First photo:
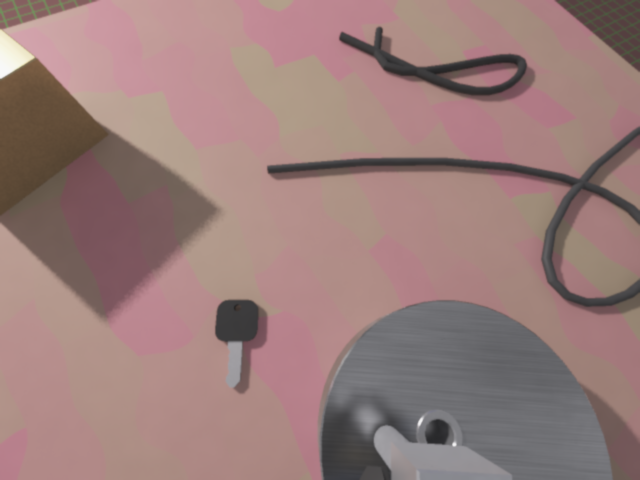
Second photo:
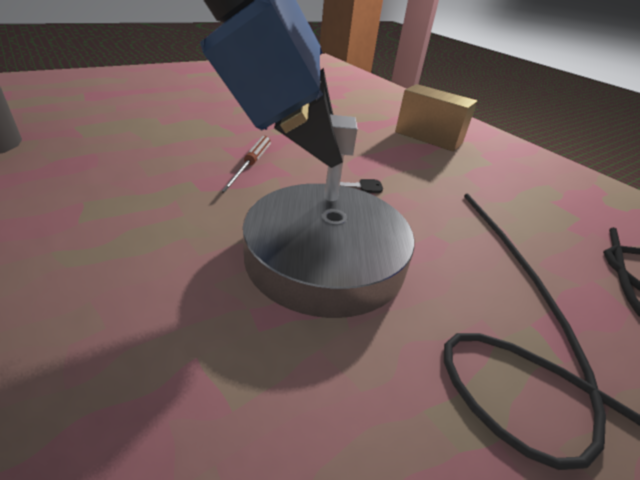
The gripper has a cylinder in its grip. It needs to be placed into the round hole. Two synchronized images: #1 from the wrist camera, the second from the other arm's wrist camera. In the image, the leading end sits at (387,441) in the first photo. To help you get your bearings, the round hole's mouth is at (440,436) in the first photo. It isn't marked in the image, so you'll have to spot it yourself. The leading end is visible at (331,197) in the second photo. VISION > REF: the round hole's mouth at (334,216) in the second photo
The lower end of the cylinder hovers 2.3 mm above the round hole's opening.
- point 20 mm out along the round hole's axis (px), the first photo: (464,452)
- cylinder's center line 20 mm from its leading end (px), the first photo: (402,458)
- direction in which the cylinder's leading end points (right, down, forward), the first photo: [-0.06, 0.32, 0.95]
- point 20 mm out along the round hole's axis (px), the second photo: (337,193)
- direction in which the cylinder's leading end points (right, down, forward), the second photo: [-0.10, 0.77, 0.63]
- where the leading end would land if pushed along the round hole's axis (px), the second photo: (330,199)
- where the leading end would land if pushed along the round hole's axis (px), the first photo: (386,439)
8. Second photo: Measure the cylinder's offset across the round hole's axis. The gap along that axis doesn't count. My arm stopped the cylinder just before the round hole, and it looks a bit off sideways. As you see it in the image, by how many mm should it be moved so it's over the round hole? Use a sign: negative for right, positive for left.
-5 mm
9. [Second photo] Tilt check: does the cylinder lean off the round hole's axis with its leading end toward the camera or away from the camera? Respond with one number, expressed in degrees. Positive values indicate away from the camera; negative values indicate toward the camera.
1
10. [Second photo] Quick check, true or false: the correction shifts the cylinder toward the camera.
True
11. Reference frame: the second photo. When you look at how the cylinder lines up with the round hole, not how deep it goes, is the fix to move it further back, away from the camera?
No
